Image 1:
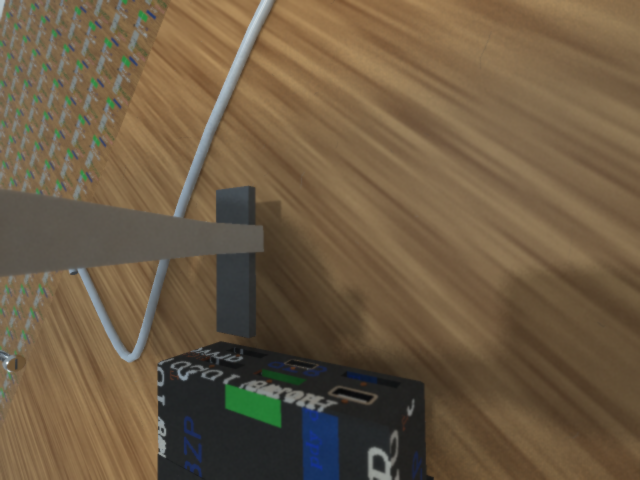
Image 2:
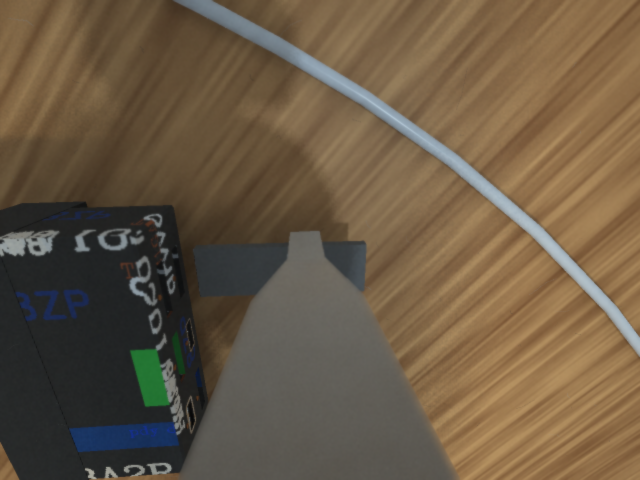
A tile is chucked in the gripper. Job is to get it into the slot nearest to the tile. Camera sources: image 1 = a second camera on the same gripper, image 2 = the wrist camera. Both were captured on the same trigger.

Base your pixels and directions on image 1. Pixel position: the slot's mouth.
(246, 352)
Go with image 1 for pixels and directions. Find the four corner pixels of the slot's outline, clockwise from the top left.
(225, 350), (234, 347), (268, 354), (260, 358)
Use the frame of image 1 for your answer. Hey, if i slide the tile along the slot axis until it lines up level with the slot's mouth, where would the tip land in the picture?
(236, 354)
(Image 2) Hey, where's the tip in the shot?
(198, 271)
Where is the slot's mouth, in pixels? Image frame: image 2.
(178, 272)
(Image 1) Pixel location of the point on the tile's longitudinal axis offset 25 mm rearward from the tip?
(235, 276)
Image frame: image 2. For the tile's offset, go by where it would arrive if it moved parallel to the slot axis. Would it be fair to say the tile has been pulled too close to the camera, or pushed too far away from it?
pulled
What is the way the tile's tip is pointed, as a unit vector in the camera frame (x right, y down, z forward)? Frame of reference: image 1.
[0.01, 1.00, -0.01]
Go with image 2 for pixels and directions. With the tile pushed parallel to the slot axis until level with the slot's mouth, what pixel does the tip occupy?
(173, 272)
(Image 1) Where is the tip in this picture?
(235, 333)
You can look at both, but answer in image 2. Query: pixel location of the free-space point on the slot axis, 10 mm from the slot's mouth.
(204, 271)
